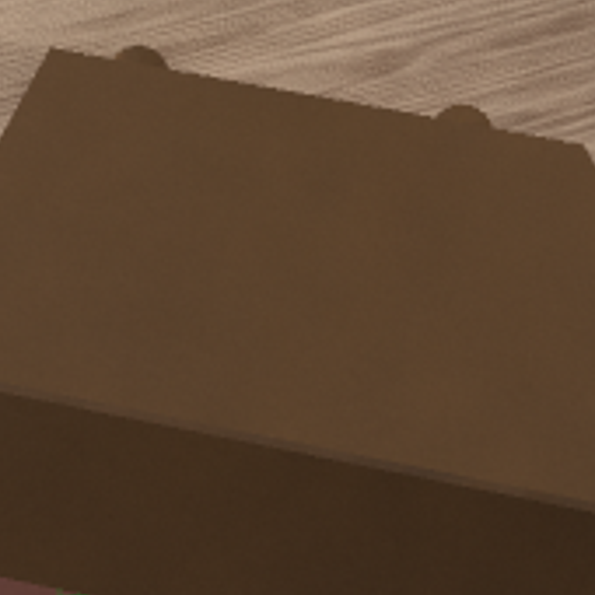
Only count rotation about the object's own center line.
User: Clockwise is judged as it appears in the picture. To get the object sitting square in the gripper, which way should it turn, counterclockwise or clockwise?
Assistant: counterclockwise
